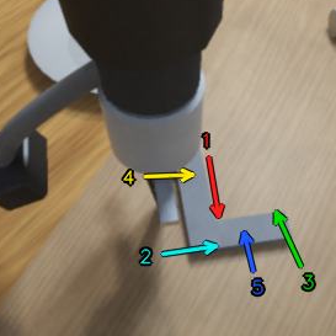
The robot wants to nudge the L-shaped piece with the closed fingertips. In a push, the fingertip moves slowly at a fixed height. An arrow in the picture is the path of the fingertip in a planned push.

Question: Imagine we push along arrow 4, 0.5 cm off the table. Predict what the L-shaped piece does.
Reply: It slides, and turns clockwise by about 15° (seen from above).

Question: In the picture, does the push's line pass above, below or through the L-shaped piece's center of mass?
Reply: Above it

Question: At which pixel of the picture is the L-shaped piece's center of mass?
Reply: [216, 211]

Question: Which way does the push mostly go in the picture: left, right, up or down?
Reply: right

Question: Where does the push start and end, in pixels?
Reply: From [145, 176] to [192, 174]
